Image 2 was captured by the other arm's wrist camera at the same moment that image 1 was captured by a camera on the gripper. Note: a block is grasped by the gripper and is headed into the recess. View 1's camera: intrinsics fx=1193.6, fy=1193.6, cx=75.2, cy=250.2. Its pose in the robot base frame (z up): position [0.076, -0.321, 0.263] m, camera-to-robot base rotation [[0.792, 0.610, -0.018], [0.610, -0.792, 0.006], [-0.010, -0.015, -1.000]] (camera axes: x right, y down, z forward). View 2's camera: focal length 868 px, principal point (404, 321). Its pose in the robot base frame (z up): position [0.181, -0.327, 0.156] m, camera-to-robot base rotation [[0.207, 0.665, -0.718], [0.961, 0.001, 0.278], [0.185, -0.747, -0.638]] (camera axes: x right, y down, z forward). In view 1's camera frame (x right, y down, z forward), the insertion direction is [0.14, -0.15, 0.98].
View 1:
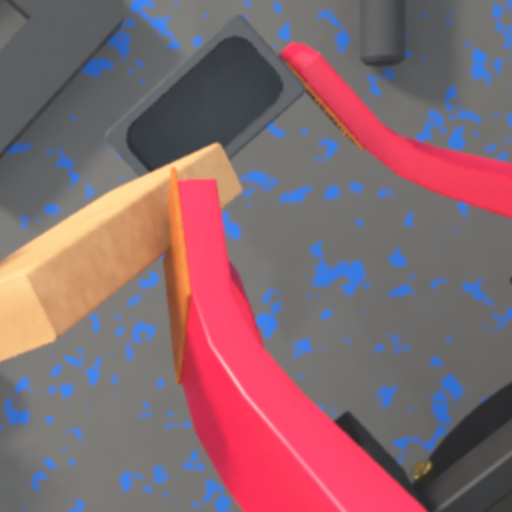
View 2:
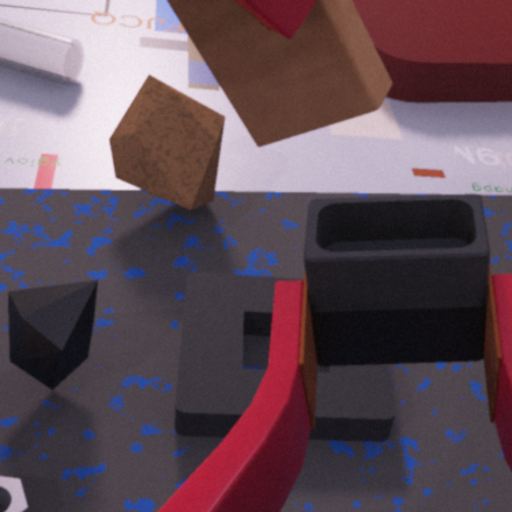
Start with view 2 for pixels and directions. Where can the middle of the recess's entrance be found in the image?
(395, 224)
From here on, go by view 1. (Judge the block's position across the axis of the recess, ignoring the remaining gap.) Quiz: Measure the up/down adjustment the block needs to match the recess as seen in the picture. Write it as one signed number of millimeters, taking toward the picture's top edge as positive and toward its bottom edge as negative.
+9.8 mm
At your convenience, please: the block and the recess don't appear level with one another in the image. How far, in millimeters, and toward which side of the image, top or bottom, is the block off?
Toward the bottom, 9.8 mm
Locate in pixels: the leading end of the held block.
(173, 192)
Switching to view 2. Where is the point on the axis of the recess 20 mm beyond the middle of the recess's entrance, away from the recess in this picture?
(392, 107)
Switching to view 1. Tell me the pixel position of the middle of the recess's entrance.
(203, 113)
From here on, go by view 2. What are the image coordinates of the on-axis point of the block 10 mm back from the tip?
(286, 47)
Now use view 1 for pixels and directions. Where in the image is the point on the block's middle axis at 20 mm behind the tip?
(105, 240)
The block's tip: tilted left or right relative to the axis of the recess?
right
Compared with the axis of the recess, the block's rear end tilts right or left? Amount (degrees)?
left, 21°
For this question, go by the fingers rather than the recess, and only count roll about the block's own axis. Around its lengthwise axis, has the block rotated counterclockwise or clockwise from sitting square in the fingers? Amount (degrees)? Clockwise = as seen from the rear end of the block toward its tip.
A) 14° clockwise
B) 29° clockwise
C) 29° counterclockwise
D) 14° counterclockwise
C
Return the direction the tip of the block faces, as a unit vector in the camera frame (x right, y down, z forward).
[0.48, -0.33, 0.81]
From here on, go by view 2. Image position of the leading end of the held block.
(323, 115)
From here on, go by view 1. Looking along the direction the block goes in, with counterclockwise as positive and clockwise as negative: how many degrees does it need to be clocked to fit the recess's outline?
16°
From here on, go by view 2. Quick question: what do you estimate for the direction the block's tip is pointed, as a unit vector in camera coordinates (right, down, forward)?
[0.42, 0.72, 0.56]
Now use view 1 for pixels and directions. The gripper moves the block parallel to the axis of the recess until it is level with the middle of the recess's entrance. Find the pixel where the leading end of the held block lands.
(181, 177)
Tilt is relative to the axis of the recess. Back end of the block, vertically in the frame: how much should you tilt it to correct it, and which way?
12°, up
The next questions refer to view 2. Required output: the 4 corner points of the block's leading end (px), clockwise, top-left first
(275, 120), (393, 81), (379, 110), (255, 148)
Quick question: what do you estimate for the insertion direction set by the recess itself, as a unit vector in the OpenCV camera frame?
[0.02, 0.73, 0.68]
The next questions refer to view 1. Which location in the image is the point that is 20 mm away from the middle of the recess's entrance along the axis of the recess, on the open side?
(198, 118)
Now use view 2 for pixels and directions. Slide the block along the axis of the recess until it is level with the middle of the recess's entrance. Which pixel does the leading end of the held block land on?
(336, 246)
